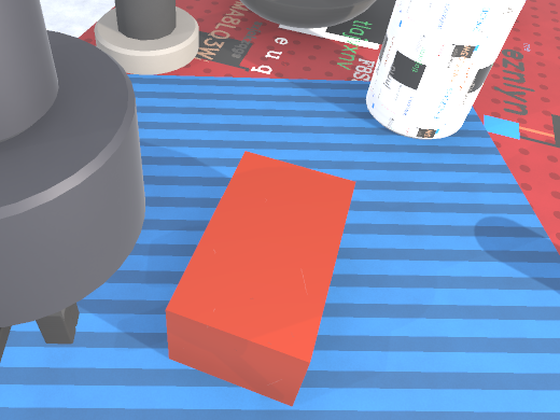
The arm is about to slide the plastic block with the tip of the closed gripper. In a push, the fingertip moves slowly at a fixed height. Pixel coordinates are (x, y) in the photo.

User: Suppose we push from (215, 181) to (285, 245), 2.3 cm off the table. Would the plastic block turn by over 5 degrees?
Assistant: Yes.
